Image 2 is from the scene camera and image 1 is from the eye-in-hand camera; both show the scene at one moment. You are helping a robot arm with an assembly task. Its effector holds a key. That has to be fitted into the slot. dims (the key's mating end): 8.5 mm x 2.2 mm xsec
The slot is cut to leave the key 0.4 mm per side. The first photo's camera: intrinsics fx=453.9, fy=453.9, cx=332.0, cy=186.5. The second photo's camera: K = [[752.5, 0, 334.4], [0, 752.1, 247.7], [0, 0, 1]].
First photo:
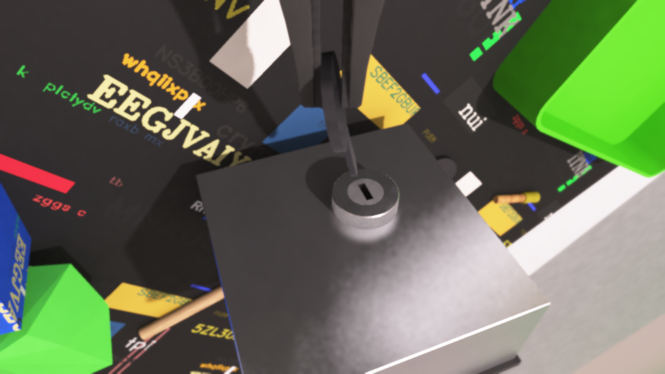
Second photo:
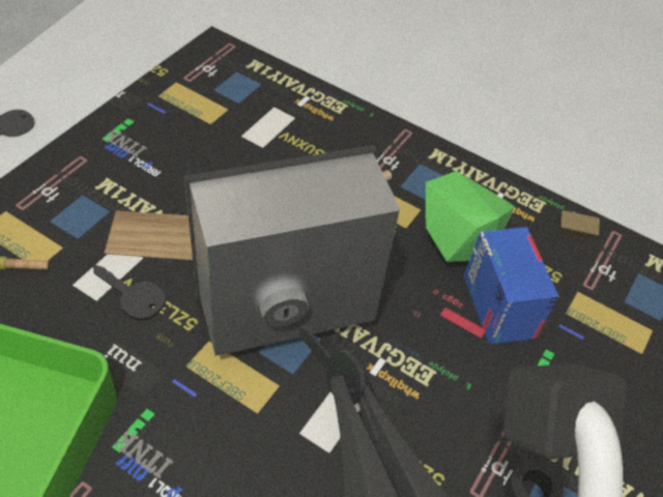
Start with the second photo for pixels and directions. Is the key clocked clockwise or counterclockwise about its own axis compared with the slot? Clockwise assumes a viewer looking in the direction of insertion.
Clockwise

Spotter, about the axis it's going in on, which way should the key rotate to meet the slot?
Counterclockwise

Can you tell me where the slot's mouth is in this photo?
[286, 313]

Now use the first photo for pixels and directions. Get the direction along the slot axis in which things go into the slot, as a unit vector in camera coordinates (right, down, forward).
[0.01, 0.70, 0.72]

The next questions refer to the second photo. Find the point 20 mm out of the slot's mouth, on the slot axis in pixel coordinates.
[295, 342]

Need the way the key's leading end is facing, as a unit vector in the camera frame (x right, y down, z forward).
[-0.55, -0.52, 0.65]

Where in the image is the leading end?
[300, 328]

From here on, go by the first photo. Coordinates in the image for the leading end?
[354, 173]

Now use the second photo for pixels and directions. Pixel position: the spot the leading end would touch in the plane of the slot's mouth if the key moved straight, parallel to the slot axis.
[295, 311]

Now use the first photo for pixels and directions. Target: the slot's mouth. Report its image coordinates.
[365, 191]

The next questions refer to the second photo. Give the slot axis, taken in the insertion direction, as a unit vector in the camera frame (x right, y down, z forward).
[-0.30, -0.76, 0.58]

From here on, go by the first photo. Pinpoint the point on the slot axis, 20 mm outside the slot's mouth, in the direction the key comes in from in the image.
[368, 153]

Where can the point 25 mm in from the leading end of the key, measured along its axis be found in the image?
[344, 138]

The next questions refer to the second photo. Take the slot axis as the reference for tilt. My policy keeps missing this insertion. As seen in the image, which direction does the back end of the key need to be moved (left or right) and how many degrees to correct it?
Left, 18 degrees

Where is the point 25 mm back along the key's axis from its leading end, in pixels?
[325, 355]

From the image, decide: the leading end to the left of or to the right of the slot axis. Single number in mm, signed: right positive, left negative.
5.1

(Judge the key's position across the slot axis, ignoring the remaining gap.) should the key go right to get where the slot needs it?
no

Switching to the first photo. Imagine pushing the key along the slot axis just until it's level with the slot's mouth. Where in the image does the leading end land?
[353, 195]

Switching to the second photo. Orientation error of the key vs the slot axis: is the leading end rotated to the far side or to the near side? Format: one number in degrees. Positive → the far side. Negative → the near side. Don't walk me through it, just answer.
10

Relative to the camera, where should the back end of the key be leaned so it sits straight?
Away from the camera

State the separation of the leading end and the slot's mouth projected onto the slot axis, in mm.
11.9 mm

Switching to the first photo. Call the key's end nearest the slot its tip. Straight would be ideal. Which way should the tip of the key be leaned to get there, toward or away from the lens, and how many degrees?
Toward the lens, 18°

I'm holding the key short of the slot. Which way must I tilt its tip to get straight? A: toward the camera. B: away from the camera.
A
